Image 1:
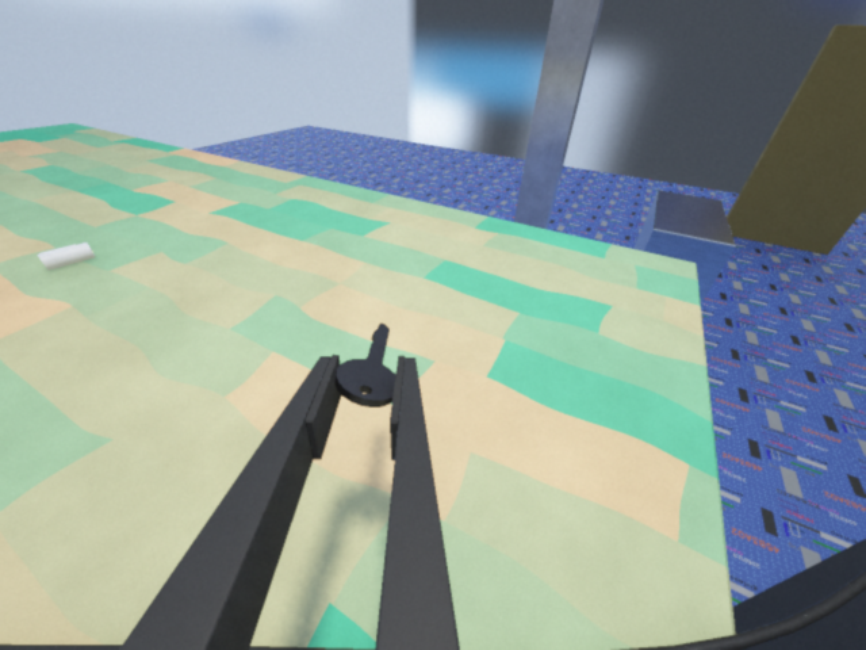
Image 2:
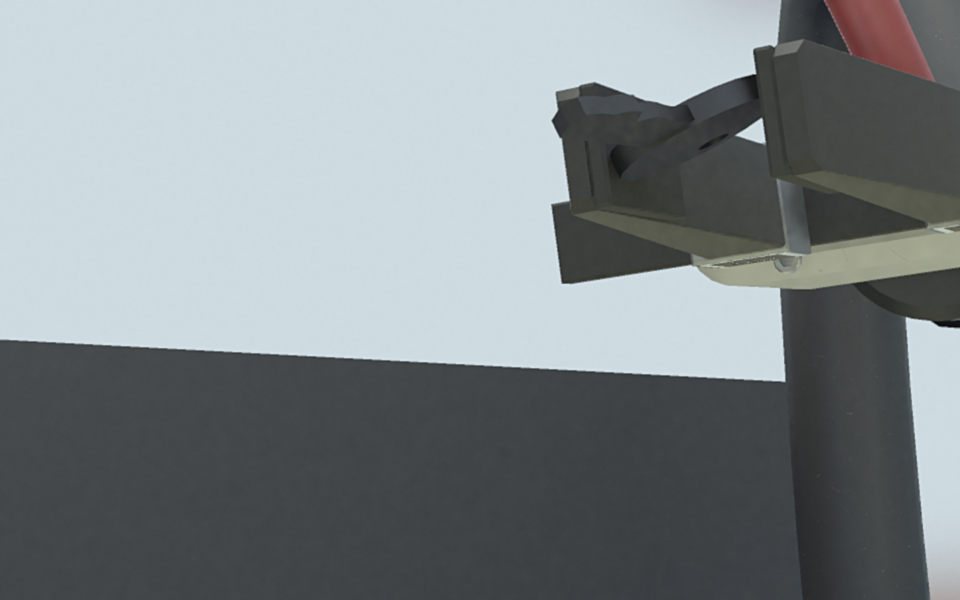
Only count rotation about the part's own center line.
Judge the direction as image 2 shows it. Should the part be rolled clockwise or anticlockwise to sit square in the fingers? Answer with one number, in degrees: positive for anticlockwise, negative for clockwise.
-18.5
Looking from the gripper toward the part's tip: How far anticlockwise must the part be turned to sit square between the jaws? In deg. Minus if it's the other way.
+18.5
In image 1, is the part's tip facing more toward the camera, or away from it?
Away
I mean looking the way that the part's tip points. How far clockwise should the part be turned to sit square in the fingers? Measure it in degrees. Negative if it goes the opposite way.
-18.5
